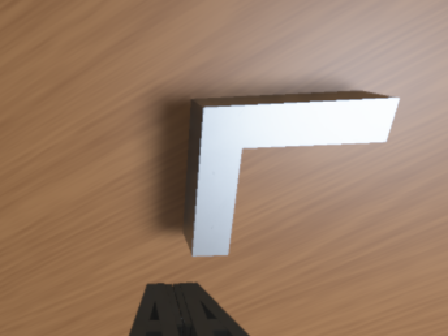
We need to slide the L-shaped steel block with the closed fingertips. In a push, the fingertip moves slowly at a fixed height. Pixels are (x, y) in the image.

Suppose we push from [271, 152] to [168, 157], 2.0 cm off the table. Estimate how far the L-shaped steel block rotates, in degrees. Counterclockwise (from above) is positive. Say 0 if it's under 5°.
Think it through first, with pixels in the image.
In the image, it goes mostly left.
The center of mass is at [251, 152].
The push's line passes through the center of mass.
Pushing left, through the center of mass, slides it with almost no turn.
Answer: 0
